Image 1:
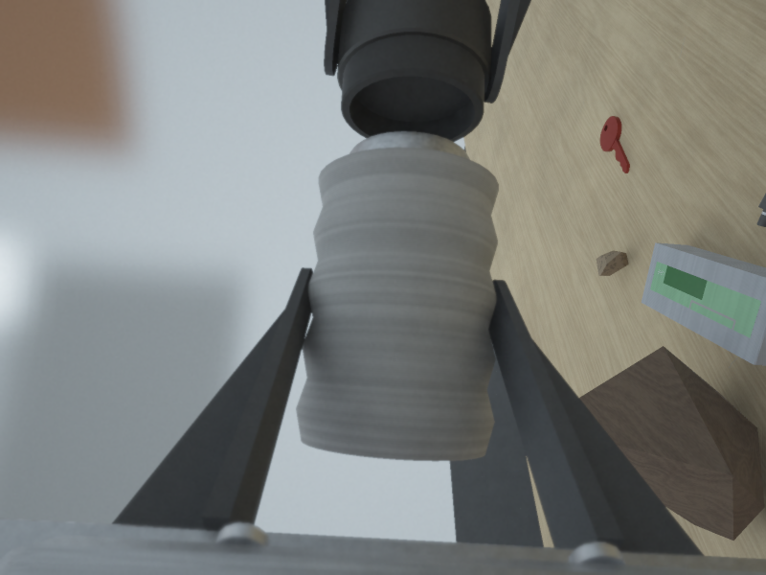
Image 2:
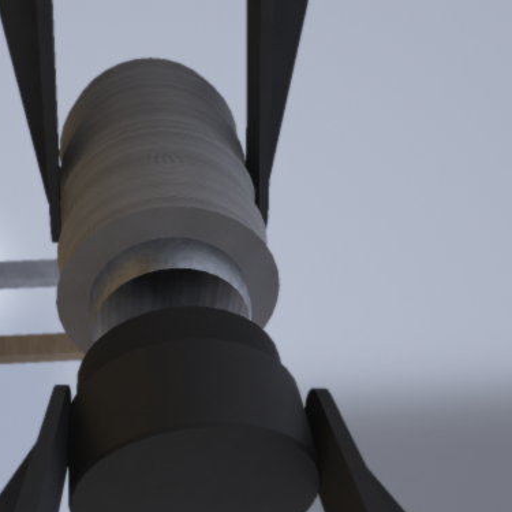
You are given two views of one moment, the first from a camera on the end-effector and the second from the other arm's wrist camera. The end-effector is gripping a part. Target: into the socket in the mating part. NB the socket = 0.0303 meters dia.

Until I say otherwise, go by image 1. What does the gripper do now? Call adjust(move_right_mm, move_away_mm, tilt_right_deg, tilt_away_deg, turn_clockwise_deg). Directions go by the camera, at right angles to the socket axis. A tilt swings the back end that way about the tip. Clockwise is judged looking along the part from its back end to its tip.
adjust(0.0, 0.0, 0, 0, 0)
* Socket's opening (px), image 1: [411, 115]
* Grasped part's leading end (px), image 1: [409, 162]
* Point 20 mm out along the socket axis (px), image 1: [407, 193]
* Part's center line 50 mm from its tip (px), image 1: [396, 375]
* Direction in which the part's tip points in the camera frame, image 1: [0.06, -0.98, 0.19]
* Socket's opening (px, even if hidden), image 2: [178, 380]
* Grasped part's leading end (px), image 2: [171, 329]
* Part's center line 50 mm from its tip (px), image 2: [151, 174]
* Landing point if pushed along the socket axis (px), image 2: [178, 380]
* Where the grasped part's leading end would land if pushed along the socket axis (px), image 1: [411, 115]
